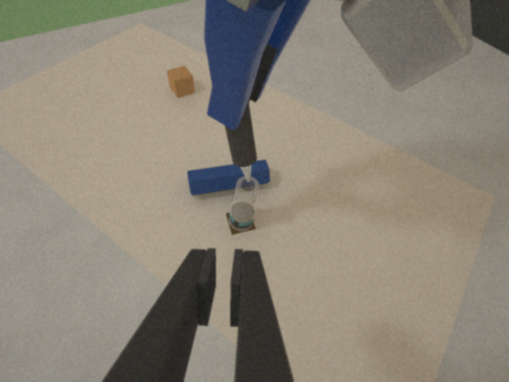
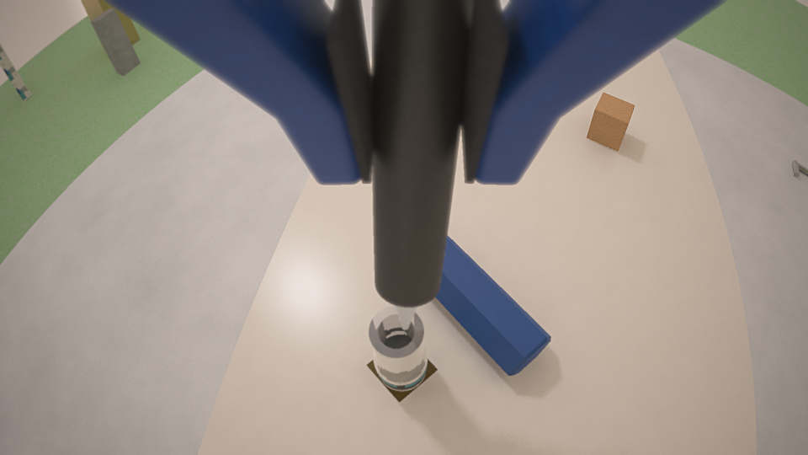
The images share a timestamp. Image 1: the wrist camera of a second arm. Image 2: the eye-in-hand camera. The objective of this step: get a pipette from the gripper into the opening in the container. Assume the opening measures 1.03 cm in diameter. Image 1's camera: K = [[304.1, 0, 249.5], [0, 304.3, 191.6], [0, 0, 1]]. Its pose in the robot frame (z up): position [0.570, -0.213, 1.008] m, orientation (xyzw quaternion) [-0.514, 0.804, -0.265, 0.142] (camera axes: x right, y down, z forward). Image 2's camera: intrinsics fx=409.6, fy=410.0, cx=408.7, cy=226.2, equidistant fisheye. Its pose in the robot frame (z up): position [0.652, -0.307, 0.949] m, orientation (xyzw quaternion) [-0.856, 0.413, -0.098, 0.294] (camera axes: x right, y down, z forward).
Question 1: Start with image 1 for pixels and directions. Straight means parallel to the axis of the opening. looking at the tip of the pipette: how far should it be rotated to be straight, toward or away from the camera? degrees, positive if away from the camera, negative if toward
+8°

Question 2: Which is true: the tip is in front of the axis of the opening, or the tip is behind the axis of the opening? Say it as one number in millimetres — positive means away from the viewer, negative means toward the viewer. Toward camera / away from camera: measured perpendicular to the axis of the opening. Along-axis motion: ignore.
2.6
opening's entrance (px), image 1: (248, 185)
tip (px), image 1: (248, 180)
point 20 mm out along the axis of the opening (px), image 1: (251, 165)
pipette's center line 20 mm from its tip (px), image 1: (244, 157)
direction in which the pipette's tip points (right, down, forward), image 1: [0.14, 0.72, 0.68]
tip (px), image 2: (405, 327)
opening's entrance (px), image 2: (396, 331)
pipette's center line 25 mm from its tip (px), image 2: (408, 264)
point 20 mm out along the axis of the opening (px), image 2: (392, 305)
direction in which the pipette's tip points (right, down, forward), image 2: [-0.04, 0.77, 0.64]
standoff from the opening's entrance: 1.4 mm
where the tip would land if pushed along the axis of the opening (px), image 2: (405, 328)
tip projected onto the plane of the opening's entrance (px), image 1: (248, 182)
